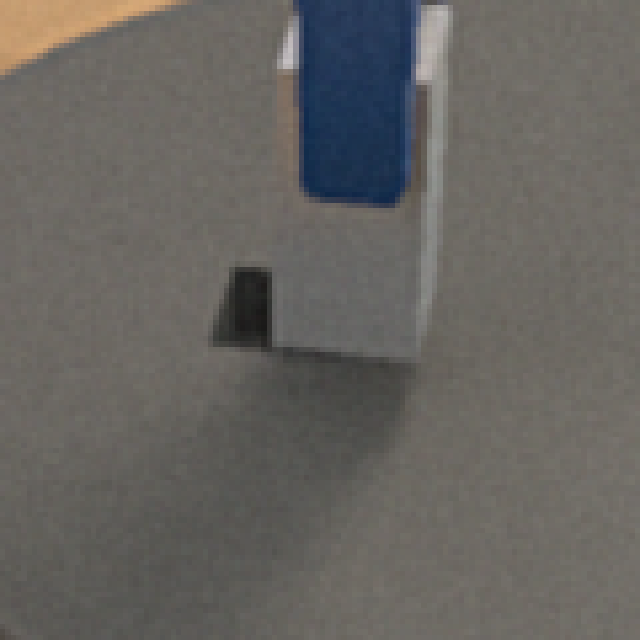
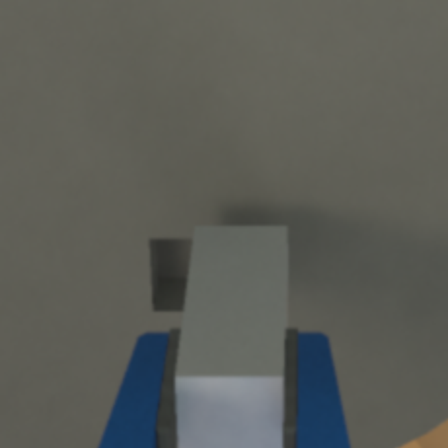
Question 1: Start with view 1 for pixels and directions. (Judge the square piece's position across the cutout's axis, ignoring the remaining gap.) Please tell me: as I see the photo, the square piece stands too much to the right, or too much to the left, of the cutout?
Too much to the right

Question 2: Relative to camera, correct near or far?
Far

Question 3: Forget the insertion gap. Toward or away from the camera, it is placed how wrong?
Too much toward the camera

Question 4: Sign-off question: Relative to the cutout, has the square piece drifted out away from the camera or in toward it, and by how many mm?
In toward the camera, 7.5 mm
